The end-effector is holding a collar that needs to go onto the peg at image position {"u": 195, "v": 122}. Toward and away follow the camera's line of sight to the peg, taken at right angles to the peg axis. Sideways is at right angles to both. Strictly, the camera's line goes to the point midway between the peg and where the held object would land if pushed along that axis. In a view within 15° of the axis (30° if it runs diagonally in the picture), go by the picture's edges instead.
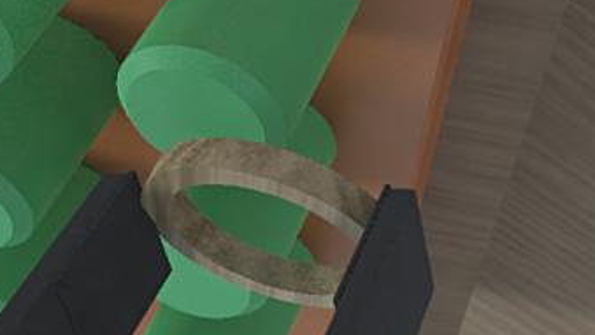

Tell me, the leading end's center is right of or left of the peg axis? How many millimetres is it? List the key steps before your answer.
Leading end at [282, 212], peg at [195, 122]
Gap along the axis ≈ 7.0 mm
Pushed straight on, it lands at [302, 172]
Its miss has a component of 117.5 px right
Scale that way ≈ 8.35 px/mm
Offset = 117.5 / 8.35 = 14.1 mm
So: right, 14.1 mm
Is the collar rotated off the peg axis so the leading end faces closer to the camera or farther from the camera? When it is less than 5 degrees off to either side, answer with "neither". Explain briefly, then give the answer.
Leading end at [282, 212]
10 mm back along its center line: [250, 283]
If it were straight, that would be at [250, 276]
The difference has a component of 7.9 px farther from the camera
At about 4.79 px/mm, that's 7.9 / 4.79 = 1.6 mm
Its rear end leans asin(1.6 / 10) = 9° that way, so its leading end points closer to the camera
So: closer
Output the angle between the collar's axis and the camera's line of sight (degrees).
64 degrees
